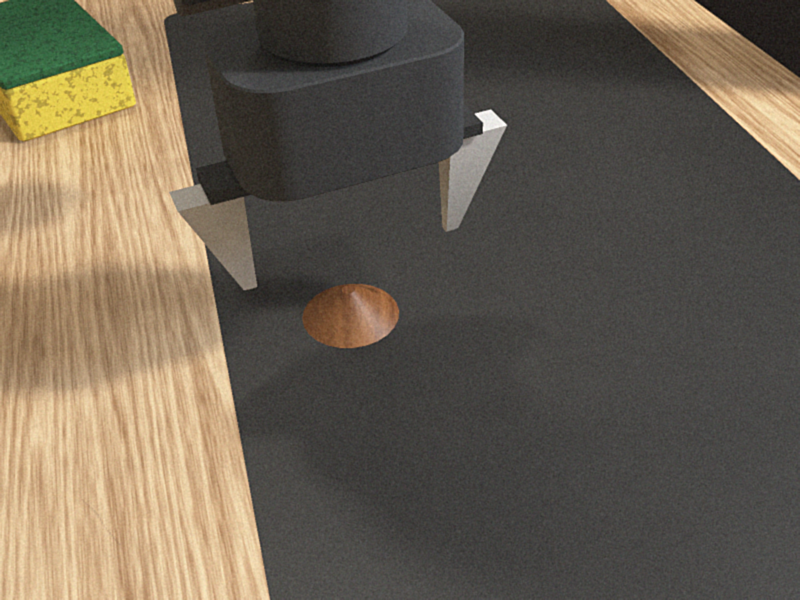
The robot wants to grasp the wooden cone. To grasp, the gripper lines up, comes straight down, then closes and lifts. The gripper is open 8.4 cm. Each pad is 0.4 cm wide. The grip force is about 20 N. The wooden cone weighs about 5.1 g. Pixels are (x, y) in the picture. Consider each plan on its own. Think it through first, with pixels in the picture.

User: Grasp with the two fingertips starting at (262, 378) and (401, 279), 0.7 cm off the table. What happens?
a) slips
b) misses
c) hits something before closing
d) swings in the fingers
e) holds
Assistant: Way in: clear.
The fingers overlap it by 0.7 cm from their tips.
They meet a corner or a slope.
That's too steep for friction to hold.
Answer: a

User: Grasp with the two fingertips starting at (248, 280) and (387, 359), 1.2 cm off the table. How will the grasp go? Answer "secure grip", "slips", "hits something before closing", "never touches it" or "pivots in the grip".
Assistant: Way in: clear.
Between the pads: nothing. They close 1.0 cm short of it.
Answer: never touches it
